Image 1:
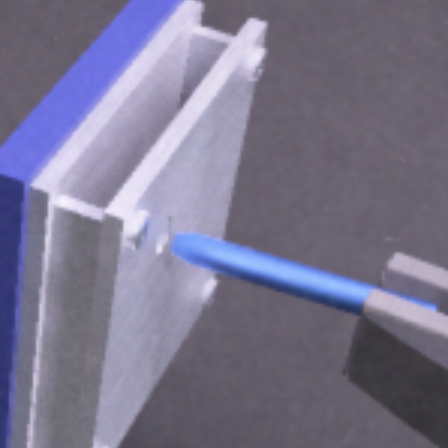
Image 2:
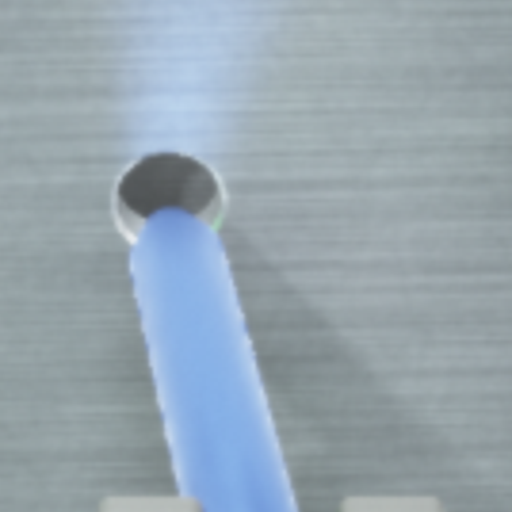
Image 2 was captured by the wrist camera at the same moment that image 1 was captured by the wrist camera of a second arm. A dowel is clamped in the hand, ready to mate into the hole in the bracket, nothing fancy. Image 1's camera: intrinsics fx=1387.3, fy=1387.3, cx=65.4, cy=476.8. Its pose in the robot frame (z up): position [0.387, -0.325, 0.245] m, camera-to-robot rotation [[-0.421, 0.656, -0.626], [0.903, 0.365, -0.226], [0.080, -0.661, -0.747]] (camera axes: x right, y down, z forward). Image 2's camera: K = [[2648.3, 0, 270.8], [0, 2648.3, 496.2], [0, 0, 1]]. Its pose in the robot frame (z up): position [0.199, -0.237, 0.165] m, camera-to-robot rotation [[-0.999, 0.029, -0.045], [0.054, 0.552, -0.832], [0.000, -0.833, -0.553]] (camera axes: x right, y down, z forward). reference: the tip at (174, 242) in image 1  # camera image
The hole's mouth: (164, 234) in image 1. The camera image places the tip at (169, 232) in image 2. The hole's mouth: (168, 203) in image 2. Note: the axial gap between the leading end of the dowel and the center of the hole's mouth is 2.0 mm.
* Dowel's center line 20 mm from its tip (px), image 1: (282, 275)
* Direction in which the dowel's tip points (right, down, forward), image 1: [-0.94, -0.31, 0.15]
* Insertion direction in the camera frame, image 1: [-0.90, -0.36, 0.23]
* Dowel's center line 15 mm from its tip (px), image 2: (203, 363)
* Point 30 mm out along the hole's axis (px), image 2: (181, 474)
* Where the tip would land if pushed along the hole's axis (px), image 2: (169, 216)
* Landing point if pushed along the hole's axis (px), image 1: (163, 238)
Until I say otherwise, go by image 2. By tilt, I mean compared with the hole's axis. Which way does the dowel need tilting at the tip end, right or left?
Right
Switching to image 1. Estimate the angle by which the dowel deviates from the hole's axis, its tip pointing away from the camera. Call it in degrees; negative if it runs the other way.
-5
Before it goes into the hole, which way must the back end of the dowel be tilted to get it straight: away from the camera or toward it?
The back end must be tilted 5° toward the camera.
